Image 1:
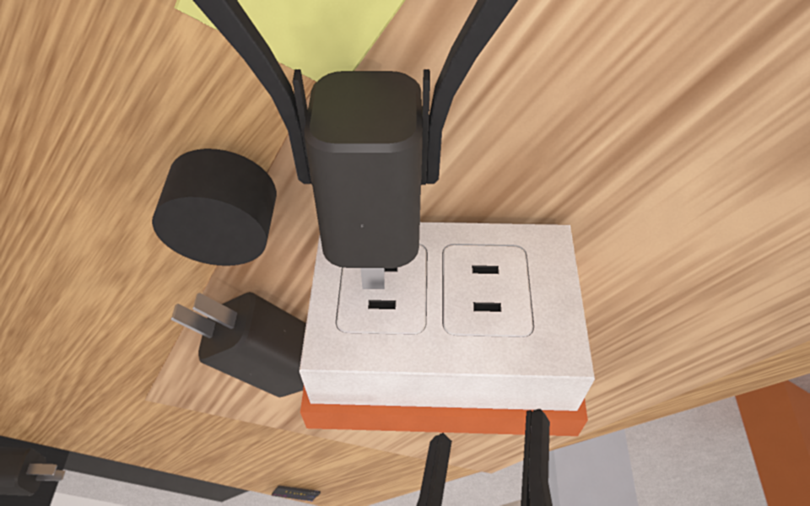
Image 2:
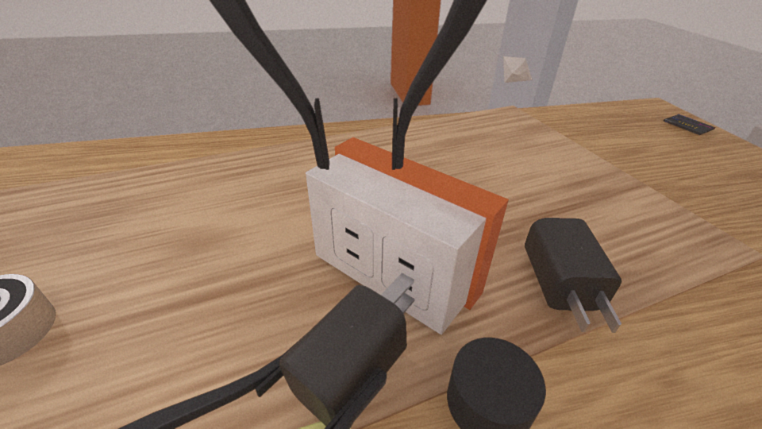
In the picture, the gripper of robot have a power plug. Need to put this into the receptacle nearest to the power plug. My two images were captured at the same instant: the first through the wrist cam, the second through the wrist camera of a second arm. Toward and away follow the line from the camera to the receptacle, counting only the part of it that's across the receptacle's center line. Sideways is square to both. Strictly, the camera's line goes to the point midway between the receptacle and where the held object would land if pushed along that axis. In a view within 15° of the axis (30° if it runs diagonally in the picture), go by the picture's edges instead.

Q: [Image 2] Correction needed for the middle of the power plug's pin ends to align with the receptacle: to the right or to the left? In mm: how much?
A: left, 4.5 mm

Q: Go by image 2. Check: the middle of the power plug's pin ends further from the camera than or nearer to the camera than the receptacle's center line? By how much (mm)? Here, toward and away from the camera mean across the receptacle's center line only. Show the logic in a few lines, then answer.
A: Image 2: tip at (408, 286), receptacle at (405, 274)
Image 1: tip at (374, 270), receptacle at (383, 285)
Let g be the gap along the axis, d the offset away from image 2's camera, and s the offset to the right in image 2
s ≈ 4.5 mm
In image 2 it looks 2.5 mm out along the axis: 0.82 g + 0.57 d - 0.01 s = 2.5
In image 1 it looks -2.3 mm across the axis (right is positive): 0.53 d - 0.85 s = -2.3
Solving: g = 1.1 mm, d = 2.9 mm
=> further, 2.9 mm

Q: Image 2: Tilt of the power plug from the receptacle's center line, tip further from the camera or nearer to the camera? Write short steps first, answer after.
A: Tip at (408, 286)
50 mm back along its center line: (323, 380)
If it were straight, that would be at (323, 375)
The difference has a component of 3.5 px further from the camera
At about 0.92 px/mm, that's 3.5 / 0.92 = 3.8 mm
Its back end leans asin(3.8 / 50) = 4° that way, so its tip points nearer to the camera
=> nearer
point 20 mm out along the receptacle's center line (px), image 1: (380, 243)
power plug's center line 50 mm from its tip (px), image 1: (366, 133)
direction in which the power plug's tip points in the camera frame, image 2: [0.63, -0.54, 0.57]
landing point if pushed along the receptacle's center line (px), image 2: (410, 285)
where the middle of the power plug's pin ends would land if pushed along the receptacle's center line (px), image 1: (374, 272)

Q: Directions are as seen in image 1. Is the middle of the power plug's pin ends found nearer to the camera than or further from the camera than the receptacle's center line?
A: further
